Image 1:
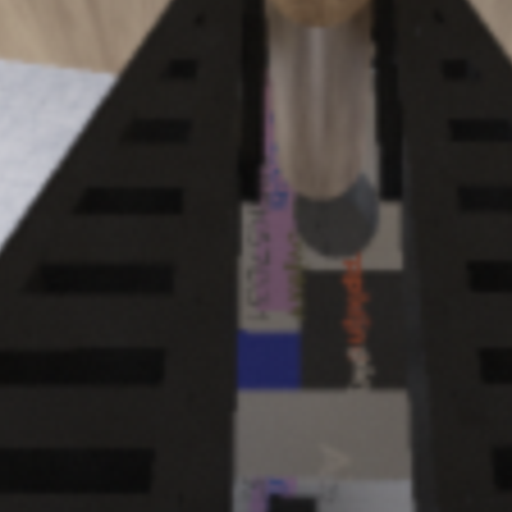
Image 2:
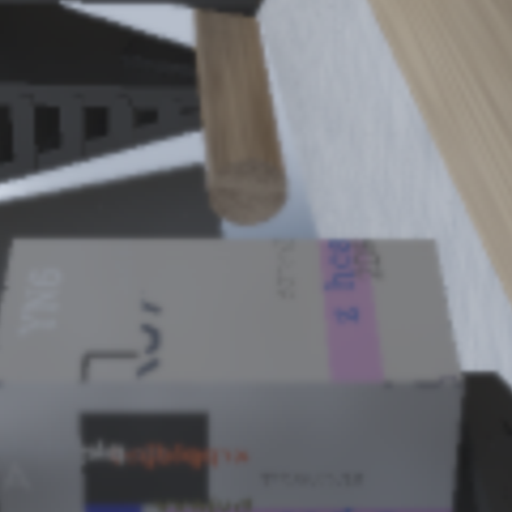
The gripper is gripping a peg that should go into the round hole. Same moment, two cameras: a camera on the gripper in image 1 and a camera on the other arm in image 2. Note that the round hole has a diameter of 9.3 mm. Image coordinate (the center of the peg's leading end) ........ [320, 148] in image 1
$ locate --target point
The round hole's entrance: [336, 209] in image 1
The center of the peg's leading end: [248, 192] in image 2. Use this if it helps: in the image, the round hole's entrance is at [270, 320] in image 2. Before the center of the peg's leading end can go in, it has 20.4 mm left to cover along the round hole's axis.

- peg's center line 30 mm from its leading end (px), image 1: [319, 30]
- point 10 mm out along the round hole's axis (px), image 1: [342, 172]
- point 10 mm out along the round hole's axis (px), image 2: [267, 242]
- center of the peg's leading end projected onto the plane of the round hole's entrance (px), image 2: [252, 344]
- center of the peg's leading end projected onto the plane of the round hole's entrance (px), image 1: [309, 227]
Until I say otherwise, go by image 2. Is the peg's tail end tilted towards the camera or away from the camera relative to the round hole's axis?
away
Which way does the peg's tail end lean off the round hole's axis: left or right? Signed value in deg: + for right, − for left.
-4
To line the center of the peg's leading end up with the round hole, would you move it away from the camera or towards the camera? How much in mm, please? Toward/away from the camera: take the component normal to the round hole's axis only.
towards, 2.8 mm
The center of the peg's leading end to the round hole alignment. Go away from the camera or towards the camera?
towards
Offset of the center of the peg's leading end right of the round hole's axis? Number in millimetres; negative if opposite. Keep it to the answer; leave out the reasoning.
-1.8
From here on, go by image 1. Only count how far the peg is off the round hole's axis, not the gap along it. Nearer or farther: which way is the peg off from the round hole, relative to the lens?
Nearer
